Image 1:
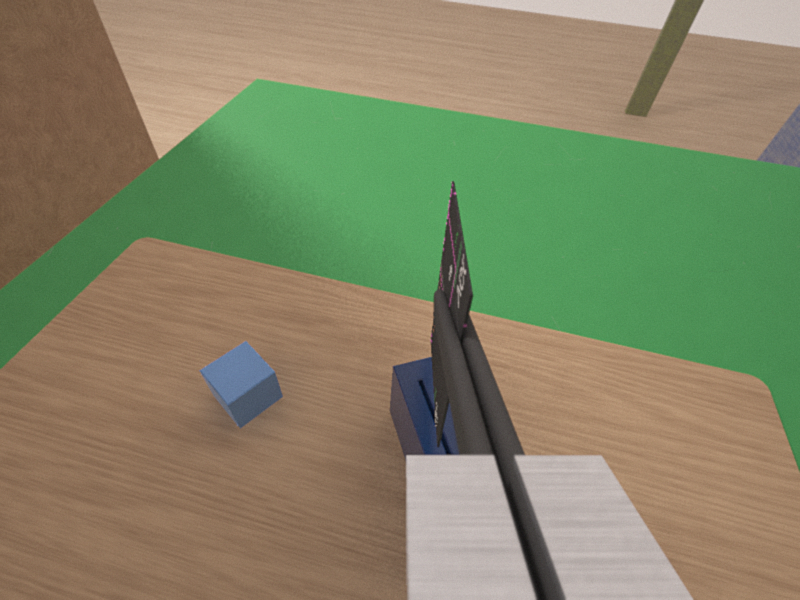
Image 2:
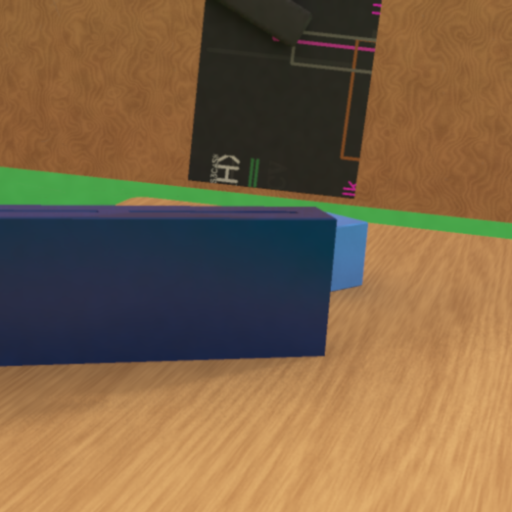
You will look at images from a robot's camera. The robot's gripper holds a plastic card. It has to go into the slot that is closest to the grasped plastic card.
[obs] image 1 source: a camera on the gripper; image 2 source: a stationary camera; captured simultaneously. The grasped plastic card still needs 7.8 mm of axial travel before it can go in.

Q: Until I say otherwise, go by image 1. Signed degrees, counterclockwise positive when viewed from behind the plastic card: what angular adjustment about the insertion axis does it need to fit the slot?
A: +18
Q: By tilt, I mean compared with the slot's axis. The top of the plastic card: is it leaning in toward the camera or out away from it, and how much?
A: Out away from the camera, 2 degrees
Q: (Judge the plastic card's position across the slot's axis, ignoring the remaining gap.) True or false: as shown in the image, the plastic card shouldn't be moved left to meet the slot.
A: True
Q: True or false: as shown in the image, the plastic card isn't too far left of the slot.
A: False
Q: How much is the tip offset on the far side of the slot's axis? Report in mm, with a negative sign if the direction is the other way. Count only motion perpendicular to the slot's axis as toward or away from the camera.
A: 15.9
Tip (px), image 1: (434, 388)
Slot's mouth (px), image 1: (441, 434)
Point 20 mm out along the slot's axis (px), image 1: (448, 412)
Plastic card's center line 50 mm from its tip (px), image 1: (447, 311)
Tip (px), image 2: (270, 189)
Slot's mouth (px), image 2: (215, 211)
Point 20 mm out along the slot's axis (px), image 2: (218, 149)
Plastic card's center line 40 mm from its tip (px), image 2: (285, 62)
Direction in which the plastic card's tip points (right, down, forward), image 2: [-0.11, 0.95, 0.29]
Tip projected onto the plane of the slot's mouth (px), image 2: (269, 213)
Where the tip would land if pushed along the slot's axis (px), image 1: (432, 396)
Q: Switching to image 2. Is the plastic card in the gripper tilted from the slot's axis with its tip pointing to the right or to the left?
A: Left
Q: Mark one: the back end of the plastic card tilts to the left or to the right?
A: right
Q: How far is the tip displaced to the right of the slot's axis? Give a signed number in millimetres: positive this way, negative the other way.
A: 17.5
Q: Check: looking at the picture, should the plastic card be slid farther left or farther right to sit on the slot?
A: Farther left
